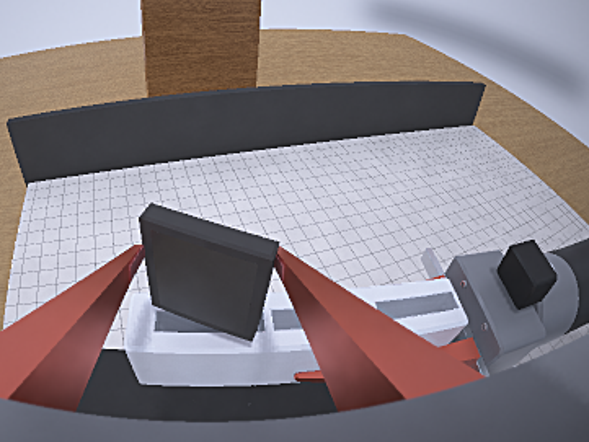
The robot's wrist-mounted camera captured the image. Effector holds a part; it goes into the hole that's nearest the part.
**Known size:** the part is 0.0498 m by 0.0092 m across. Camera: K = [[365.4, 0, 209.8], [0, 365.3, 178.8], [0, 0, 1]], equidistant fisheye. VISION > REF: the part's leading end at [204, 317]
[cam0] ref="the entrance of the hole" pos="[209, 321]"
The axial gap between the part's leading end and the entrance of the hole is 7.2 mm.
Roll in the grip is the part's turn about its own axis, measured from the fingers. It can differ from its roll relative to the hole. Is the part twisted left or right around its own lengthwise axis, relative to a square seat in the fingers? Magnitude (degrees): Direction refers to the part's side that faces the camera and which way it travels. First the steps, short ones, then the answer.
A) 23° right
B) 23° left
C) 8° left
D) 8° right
Across its leading end, its midline runs from [158, 300] to [253, 334]
Square in the fingers, that would run from [153, 316] to [255, 317]
So it's rolled about 23° left
So: B
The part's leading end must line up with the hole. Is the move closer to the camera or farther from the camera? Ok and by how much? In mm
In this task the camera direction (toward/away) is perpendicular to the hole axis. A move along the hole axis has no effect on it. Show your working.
Leading end at [204, 317], hole at [209, 321]
Gap along the axis ≈ 7.2 mm
Pushed straight in, it lands at [204, 325]
Its miss has a component of 3.8 px closer to the camera
Scale that way ≈ 1.76 px/mm
Offset = 3.8 / 1.76 = 2.2 mm
So: farther, 2.2 mm
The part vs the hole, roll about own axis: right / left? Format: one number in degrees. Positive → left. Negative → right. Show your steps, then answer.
Across its leading end, its midline runs from [158, 300] to [253, 334]
Matched to the hole, that would run from [153, 316] to [255, 317]
So it's rolled about 23° left
So: 23
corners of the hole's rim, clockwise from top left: [156, 309], [262, 309], [265, 330], [154, 331]
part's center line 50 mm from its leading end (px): [206, 246]
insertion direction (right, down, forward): [-0.01, 0.79, 0.61]
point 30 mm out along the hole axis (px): [210, 285]
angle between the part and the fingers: 58°
